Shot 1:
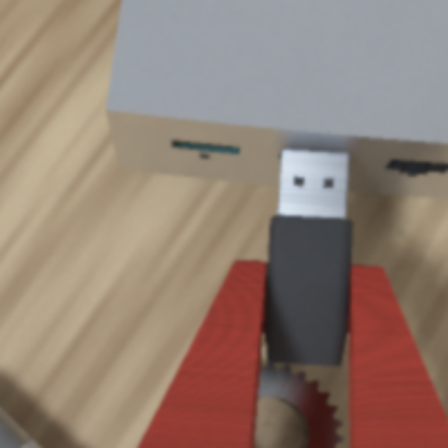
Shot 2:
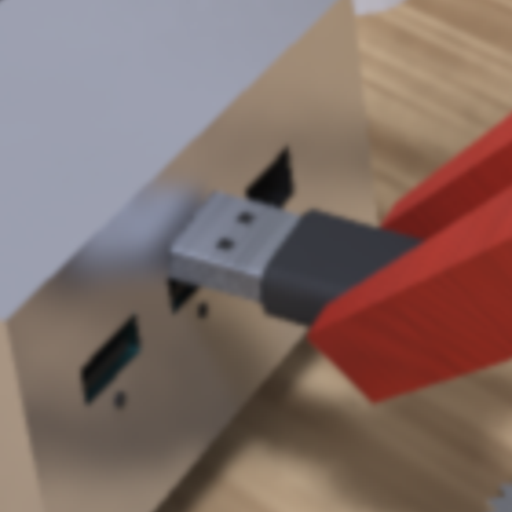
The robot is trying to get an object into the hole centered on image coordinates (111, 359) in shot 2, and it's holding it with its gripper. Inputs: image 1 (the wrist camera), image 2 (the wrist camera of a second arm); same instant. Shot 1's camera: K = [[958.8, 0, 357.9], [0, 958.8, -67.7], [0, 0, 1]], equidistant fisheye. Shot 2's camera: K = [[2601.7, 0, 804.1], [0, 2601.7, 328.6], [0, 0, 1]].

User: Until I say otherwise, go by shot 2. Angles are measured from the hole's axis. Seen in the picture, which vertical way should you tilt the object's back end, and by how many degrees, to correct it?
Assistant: Up, 7°
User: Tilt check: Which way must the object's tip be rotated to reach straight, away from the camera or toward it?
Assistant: The tip must be rotated 6° away from the camera.
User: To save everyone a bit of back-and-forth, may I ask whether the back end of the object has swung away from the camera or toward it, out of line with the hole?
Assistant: Away
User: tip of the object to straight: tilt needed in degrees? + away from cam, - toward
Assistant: +6°
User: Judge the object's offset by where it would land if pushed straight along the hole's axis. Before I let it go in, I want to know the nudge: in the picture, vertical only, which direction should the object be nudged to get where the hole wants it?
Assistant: Down
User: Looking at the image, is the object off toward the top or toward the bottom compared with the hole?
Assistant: It's off toward the top of the image.
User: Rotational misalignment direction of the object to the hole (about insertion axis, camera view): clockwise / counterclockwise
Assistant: counterclockwise
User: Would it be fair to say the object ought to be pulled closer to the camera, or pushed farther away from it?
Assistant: pulled
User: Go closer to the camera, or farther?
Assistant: Closer.
